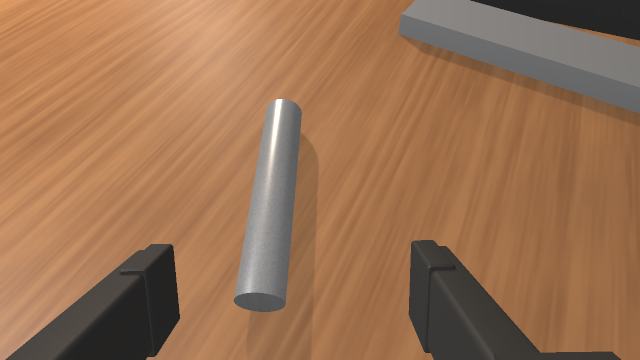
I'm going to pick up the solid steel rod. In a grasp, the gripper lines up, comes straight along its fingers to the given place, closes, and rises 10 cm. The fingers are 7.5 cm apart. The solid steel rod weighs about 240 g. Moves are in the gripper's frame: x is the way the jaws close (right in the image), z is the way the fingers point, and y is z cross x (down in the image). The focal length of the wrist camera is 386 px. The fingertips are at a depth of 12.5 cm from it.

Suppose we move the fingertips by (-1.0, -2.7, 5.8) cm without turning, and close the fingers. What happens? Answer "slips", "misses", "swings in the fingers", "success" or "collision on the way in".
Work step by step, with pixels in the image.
Open fingertips: (196, 170) and (360, 167)
Their height above the table: 1.6 cm
Way in: clear.
The fingers overlap it by 2.0 cm from their tips.
Width at the pads: 1.9 cm
Once gripped, the pads press on it head-on.
Weight: about 240 g
Center of mass: (274, 190)
The pads can hold that.
Answer: success

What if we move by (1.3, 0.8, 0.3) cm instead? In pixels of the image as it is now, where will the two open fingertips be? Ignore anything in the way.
(220, 300) and (444, 297)

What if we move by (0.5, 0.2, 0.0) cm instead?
(192, 287) and (424, 284)

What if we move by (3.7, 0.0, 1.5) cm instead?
(293, 261) and (500, 258)
